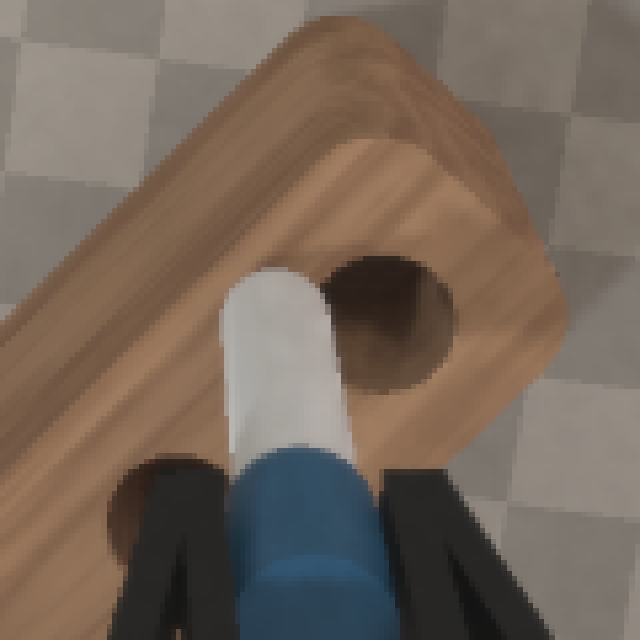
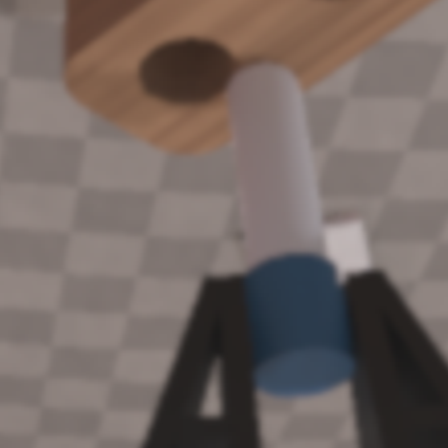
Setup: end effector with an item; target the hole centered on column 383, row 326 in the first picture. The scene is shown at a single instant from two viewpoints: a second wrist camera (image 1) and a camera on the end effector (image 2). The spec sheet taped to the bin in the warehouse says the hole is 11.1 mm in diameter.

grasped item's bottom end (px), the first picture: x=274, y=315
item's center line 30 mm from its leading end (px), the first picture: x=305, y=554
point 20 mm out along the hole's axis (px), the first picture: x=422, y=475
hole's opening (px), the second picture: x=188, y=72
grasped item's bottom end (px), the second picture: x=262, y=85
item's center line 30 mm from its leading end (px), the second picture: x=294, y=309
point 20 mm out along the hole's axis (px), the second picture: x=198, y=215
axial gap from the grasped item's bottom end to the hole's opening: 0.11 cm
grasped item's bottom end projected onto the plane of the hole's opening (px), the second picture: x=261, y=78
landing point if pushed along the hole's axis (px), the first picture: x=273, y=307
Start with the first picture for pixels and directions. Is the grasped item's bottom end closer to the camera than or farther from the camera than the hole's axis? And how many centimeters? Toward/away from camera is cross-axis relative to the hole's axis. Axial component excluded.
closer, 0.31 cm
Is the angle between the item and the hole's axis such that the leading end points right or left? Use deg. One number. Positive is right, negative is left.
1
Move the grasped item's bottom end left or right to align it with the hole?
right
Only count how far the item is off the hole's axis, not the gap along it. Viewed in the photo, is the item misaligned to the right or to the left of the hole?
Left
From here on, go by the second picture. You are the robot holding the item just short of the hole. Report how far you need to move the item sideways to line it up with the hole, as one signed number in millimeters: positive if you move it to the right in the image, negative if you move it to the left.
-8.1 mm
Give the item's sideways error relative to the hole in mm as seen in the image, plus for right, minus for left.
+8.1 mm
